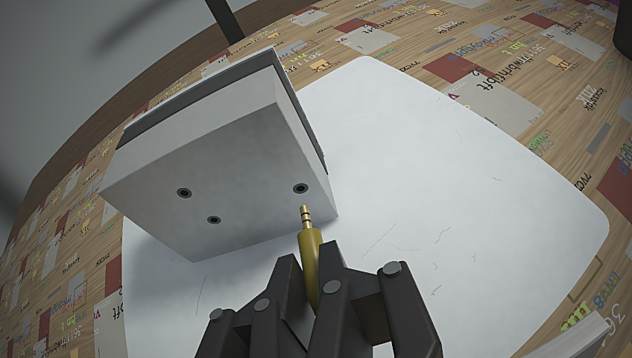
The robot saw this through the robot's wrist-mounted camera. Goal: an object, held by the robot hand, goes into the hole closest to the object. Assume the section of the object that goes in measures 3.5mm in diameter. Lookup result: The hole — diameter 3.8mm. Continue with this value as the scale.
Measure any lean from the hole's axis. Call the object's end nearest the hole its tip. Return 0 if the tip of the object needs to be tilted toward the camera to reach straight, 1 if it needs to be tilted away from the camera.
0
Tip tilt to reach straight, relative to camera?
2° toward the camera.
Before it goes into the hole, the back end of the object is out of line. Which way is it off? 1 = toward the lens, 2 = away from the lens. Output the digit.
1
